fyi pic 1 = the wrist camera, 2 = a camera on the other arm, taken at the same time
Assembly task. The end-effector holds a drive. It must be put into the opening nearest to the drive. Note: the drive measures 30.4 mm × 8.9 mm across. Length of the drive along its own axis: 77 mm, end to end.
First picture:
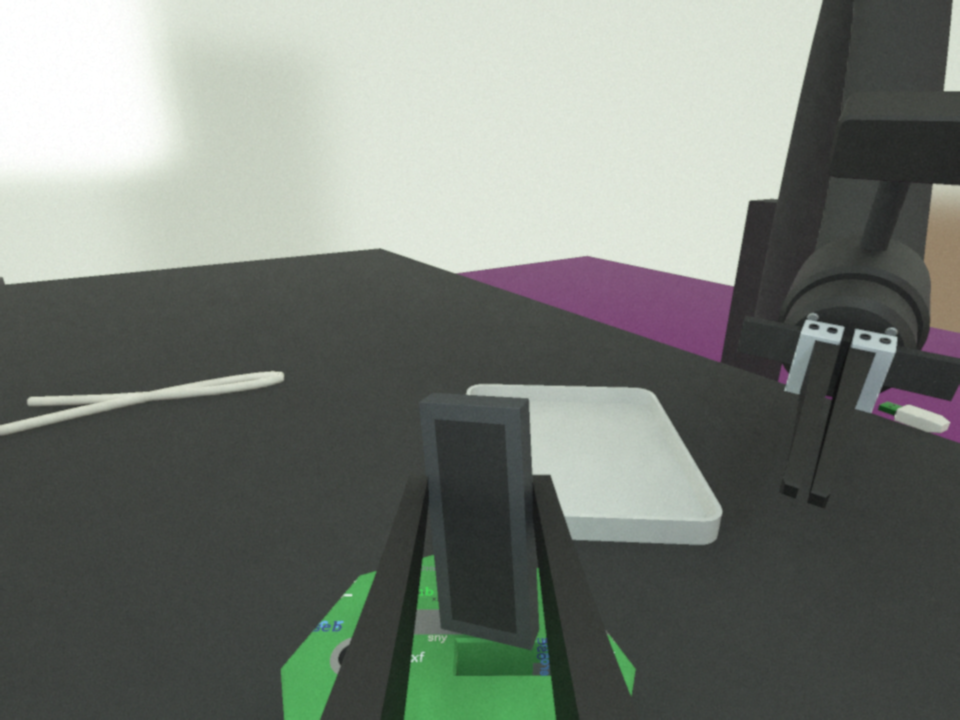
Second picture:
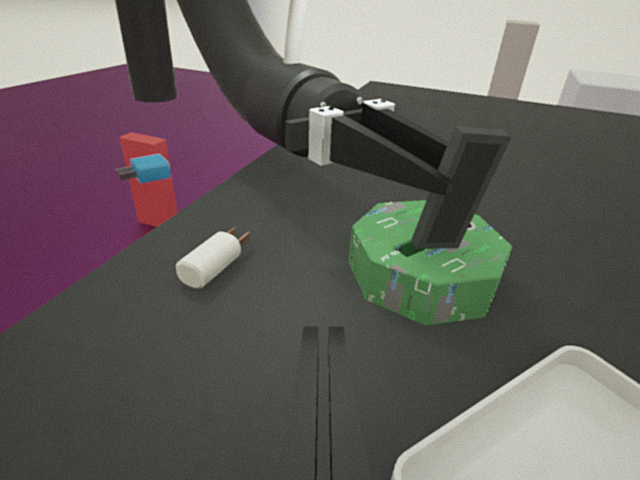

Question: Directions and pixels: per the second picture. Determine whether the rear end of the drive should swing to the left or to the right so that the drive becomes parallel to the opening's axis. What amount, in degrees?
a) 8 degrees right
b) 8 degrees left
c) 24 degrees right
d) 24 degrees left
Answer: b

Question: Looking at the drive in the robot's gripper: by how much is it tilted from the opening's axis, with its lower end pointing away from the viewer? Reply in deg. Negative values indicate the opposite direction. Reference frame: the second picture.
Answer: 1

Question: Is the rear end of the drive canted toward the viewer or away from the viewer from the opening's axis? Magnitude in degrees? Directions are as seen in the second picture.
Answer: 1 degree toward

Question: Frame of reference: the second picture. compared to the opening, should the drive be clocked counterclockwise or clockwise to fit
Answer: counterclockwise

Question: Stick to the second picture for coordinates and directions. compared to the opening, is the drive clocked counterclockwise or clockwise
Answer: clockwise

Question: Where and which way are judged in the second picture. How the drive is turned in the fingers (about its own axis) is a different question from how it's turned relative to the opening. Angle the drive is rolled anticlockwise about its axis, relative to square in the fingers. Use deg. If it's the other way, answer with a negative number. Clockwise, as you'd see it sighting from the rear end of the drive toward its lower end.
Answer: -21
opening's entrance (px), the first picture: (510, 656)
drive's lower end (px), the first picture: (489, 630)
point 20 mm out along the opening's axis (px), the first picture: (511, 606)
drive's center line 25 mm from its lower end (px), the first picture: (484, 561)
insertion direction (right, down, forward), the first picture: [0.00, 0.93, 0.36]
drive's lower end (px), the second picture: (434, 244)
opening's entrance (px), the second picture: (418, 244)
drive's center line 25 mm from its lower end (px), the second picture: (448, 212)
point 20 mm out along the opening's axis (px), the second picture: (424, 217)
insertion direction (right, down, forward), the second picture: [-0.05, 0.84, 0.54]
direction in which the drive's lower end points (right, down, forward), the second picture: [-0.18, 0.79, 0.59]
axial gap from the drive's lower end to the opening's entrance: 2.2 mm
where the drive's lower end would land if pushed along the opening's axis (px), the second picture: (433, 247)
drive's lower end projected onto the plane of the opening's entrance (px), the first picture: (489, 635)

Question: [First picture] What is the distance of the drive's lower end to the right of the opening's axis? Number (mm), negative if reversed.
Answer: -6.6

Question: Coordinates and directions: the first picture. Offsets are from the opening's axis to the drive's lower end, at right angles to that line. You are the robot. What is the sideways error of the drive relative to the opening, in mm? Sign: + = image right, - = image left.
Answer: -6.6 mm
